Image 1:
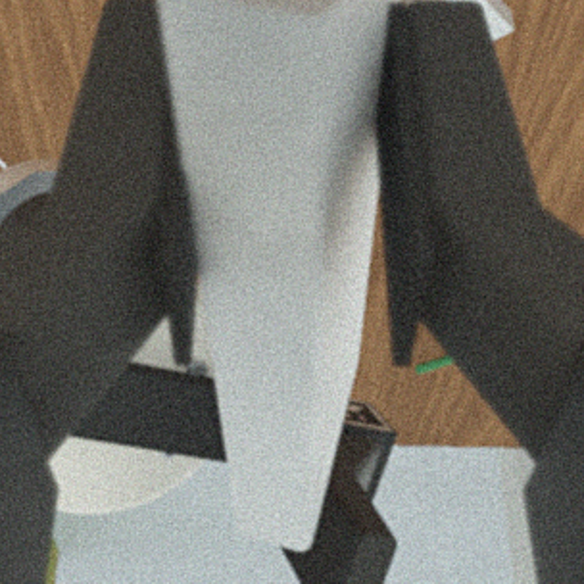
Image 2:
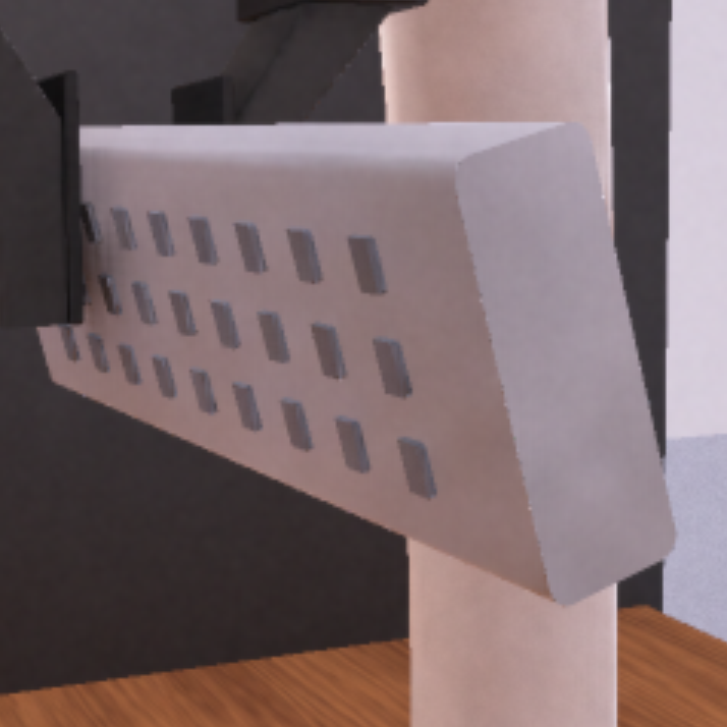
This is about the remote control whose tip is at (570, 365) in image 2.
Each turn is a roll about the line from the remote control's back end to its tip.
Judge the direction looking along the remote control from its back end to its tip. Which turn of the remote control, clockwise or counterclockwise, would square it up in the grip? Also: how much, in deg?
Counterclockwise, 16°

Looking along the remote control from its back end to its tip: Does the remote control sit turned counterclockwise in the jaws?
No

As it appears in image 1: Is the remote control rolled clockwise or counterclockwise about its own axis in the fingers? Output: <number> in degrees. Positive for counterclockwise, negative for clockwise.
-16

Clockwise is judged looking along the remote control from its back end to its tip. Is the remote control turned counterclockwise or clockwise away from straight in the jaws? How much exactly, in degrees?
Clockwise, 16°

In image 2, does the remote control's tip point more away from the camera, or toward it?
Toward
